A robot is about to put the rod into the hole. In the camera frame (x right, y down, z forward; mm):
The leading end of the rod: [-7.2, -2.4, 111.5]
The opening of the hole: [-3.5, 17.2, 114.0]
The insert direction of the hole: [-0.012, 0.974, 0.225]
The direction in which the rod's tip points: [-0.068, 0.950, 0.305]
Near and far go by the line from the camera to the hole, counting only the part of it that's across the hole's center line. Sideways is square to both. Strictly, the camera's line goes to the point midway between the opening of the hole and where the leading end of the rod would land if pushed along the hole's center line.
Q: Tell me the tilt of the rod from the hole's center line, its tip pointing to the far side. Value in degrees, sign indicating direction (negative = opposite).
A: 5

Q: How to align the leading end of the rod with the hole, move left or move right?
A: Right

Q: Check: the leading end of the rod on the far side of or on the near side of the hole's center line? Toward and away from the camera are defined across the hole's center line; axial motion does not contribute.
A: Far side
